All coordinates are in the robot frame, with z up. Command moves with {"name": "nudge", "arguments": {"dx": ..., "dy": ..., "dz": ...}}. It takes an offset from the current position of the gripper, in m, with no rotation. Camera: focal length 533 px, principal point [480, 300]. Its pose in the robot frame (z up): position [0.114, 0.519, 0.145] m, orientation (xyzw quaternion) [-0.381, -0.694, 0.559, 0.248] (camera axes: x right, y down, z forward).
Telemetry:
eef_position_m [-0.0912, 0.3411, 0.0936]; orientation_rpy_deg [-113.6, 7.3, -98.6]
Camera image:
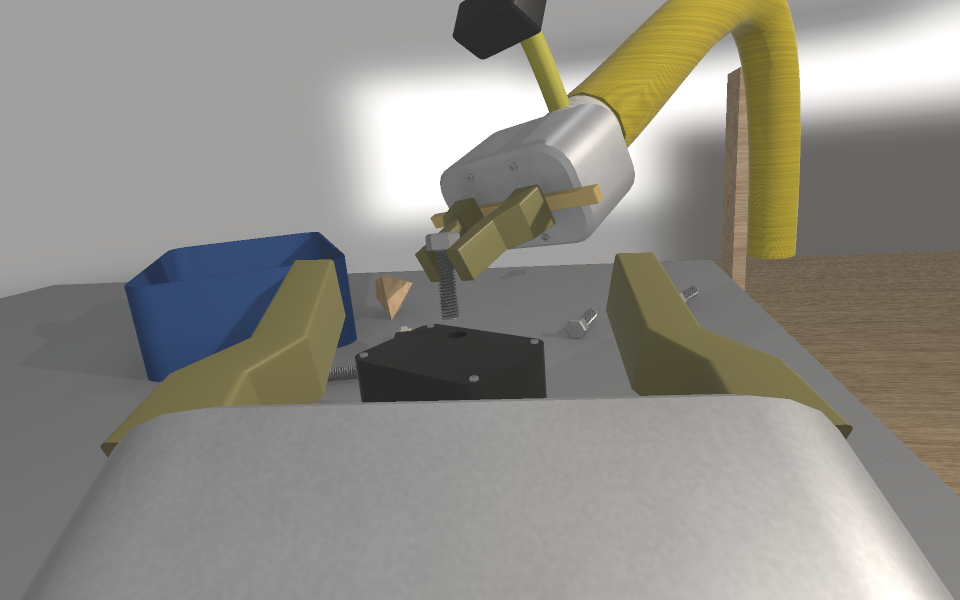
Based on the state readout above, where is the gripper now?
[-0.0912, 0.3411, 0.0936]
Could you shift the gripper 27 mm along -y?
{"name": "nudge", "arguments": {"dx": 0.0000, "dy": -0.0270, "dz": 0.0000}}
